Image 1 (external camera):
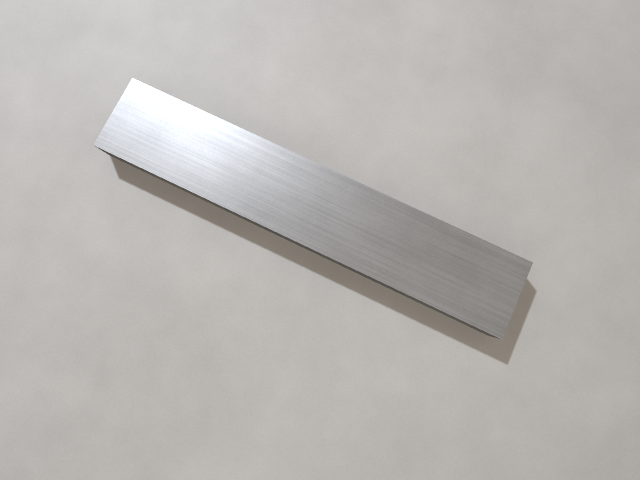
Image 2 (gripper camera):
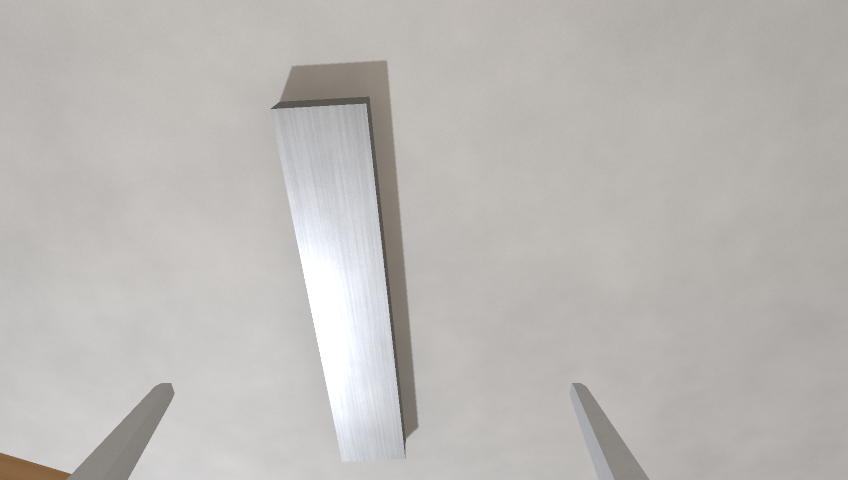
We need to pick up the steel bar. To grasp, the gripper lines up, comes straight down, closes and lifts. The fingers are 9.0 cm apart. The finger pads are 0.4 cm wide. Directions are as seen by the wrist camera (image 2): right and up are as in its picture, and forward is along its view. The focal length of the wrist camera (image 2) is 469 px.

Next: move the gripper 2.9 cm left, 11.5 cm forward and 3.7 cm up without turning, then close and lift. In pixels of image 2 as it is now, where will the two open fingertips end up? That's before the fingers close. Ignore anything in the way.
(241, 231) and (433, 232)

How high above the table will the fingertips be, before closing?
0.5 cm

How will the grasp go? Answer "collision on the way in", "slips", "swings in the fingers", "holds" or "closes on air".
swings in the fingers
